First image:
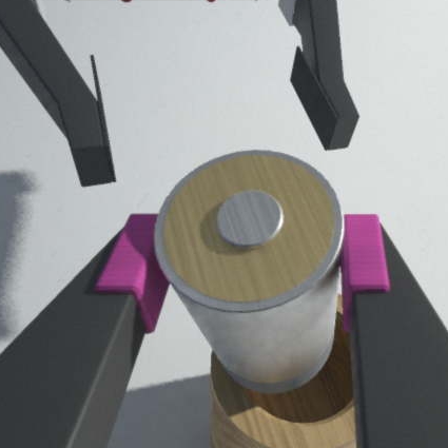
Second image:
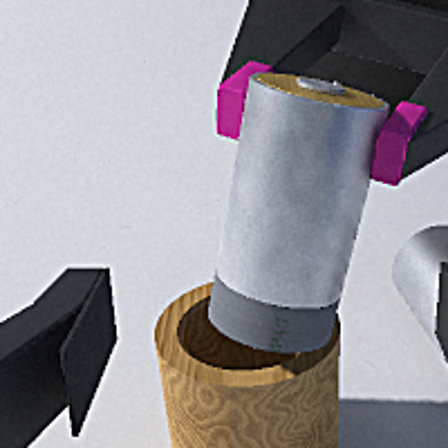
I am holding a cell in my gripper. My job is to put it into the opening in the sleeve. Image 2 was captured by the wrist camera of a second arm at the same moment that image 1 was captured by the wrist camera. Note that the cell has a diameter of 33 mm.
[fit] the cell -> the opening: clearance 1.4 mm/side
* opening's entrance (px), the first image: (302, 356)
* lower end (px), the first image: (275, 331)
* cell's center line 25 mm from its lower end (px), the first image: (268, 298)
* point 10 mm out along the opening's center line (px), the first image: (307, 336)
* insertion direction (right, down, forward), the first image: [-0.17, 0.76, 0.63]
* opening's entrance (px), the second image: (247, 326)
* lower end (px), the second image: (269, 323)
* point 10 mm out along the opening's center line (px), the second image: (245, 296)
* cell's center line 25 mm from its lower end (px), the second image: (288, 235)
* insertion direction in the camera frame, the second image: [0.03, 0.80, 0.60]
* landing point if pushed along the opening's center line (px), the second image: (270, 340)
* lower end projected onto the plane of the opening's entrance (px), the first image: (274, 342)
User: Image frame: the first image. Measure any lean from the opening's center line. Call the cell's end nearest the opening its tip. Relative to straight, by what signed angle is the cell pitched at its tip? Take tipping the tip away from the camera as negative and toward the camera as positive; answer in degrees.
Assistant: -16°
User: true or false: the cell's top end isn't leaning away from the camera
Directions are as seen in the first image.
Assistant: true
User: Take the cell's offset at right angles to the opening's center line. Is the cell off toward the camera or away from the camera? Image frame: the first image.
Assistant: away from the camera
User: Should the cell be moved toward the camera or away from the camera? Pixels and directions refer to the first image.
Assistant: toward the camera
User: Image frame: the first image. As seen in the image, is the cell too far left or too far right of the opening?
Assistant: Too far left
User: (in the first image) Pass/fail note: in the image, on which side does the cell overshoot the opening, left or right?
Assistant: Left
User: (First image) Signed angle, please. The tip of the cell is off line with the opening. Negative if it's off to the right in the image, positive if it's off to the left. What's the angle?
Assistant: -6°
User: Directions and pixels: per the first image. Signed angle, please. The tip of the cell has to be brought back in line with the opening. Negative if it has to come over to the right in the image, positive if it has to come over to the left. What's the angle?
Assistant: 6°
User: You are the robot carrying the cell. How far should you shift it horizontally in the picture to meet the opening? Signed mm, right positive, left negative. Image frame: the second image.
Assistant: -6 mm
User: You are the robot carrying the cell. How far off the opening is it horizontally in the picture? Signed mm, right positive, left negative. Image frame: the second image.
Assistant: +6 mm
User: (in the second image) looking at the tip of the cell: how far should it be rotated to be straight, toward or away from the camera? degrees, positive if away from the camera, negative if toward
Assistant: +10°
